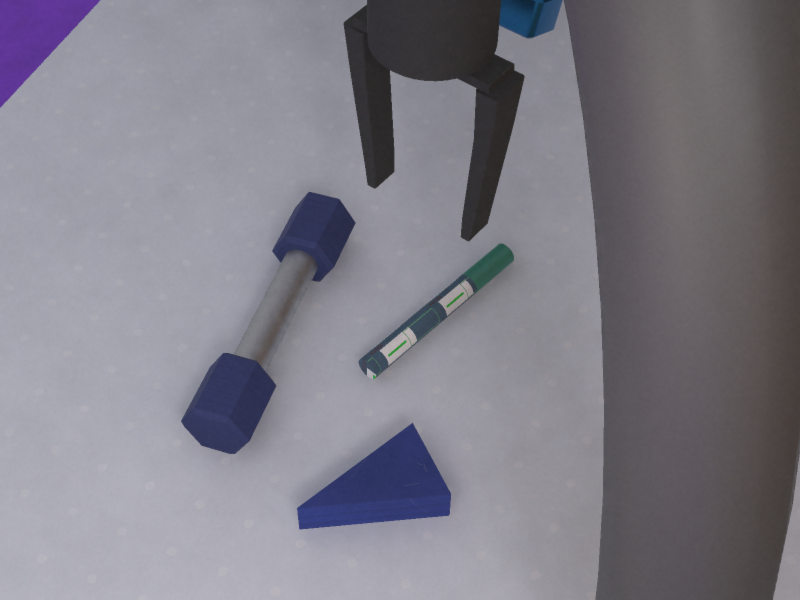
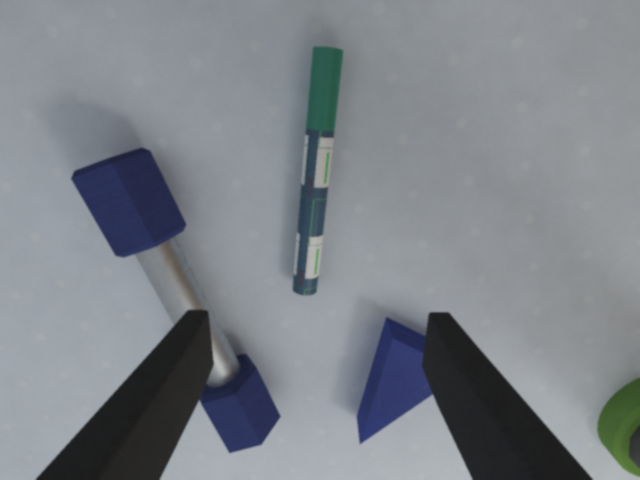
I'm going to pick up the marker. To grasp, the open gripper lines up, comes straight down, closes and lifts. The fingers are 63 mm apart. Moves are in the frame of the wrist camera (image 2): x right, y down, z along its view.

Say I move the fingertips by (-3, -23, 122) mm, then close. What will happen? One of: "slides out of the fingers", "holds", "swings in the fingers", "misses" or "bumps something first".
holds
